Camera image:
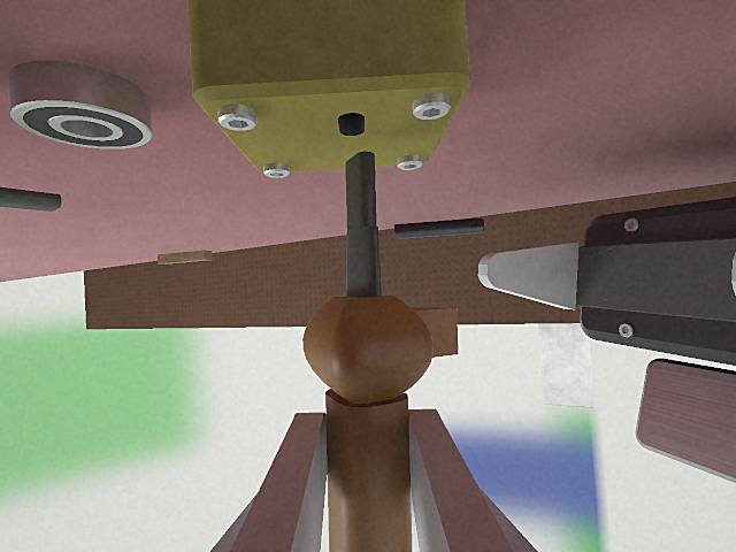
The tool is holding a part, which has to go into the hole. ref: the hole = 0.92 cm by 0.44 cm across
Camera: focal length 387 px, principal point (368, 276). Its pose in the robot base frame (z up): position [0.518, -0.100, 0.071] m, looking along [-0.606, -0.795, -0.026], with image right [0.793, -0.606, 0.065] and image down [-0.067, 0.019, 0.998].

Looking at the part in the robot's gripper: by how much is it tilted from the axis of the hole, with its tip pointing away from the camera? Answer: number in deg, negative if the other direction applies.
0

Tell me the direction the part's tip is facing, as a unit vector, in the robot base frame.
[0.03, -0.03, -1.00]

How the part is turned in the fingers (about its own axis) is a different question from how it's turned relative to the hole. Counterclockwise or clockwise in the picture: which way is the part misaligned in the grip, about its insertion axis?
clockwise

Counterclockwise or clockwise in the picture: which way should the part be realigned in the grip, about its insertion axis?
counterclockwise

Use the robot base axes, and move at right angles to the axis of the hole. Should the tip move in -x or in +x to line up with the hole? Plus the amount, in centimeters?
+x, 0.2 cm

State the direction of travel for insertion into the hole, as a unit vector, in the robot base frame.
[0.00, 0.00, -1.00]

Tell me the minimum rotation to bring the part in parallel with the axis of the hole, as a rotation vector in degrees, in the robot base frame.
[1, 2, 0]

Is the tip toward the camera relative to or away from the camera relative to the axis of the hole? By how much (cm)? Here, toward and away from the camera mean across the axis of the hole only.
away, 0.5 cm

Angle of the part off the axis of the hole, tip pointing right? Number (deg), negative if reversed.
+2

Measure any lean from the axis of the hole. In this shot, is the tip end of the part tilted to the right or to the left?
It's tilted to the right.

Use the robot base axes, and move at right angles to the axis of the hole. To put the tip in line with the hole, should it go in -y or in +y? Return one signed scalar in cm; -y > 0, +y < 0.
-0.4

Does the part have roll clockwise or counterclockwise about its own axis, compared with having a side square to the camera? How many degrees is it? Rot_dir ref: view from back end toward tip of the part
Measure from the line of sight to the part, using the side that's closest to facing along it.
clockwise, 26 degrees

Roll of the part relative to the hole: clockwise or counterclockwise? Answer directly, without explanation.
clockwise

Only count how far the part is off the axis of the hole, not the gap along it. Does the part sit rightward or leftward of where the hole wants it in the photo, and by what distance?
Rightward, 1 mm

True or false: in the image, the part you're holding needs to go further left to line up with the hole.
True

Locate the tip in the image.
(359, 158)

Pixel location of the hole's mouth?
(351, 125)

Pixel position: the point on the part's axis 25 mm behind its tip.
(363, 297)

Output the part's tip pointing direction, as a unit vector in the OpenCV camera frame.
[-0.03, -1.00, 0.03]

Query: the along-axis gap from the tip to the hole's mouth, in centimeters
0.4 cm

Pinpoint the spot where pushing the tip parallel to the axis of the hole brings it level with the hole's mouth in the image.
(358, 136)
